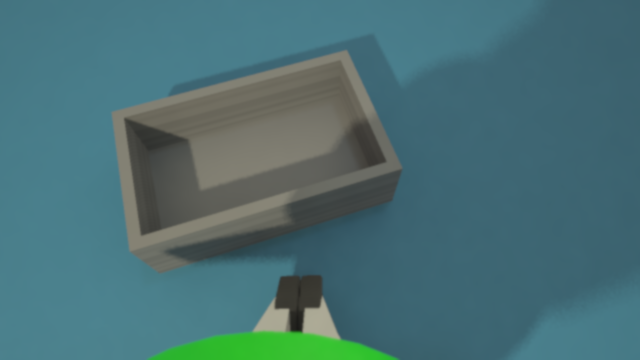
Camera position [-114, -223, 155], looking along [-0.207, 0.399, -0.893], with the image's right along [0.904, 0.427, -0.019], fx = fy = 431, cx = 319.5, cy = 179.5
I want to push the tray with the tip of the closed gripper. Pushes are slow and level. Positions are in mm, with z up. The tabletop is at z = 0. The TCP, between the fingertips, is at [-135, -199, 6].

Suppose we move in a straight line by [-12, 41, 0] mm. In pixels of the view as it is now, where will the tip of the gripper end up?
[321, 185]

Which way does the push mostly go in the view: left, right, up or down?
up

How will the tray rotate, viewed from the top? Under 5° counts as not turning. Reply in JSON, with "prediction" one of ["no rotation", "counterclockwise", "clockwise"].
{"prediction": "counterclockwise"}

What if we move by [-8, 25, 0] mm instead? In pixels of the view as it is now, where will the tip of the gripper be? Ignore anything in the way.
[312, 225]
